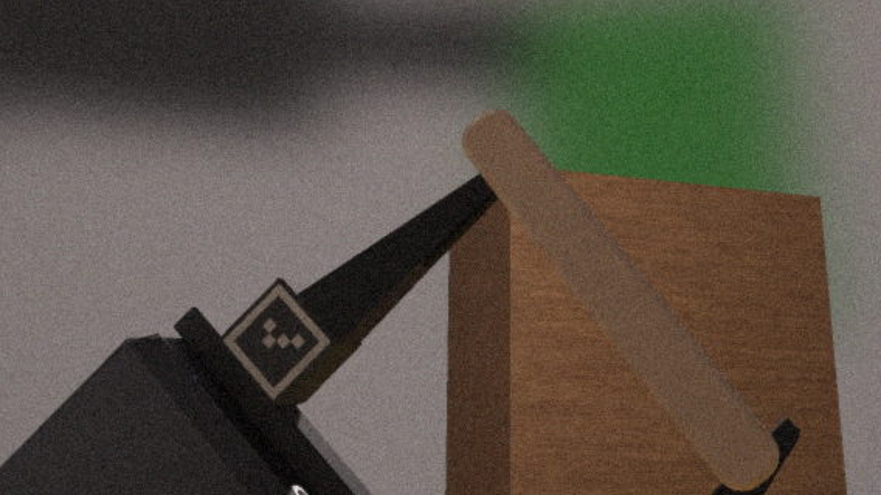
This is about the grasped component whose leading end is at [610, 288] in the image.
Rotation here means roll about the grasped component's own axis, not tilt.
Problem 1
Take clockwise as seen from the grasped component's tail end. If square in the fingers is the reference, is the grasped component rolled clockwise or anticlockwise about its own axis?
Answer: anticlockwise
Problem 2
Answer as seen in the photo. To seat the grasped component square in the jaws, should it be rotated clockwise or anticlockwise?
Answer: anticlockwise
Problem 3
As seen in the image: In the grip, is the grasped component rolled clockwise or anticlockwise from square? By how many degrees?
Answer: clockwise, 7 degrees
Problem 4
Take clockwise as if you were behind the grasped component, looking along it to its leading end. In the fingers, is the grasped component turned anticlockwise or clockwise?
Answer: anticlockwise
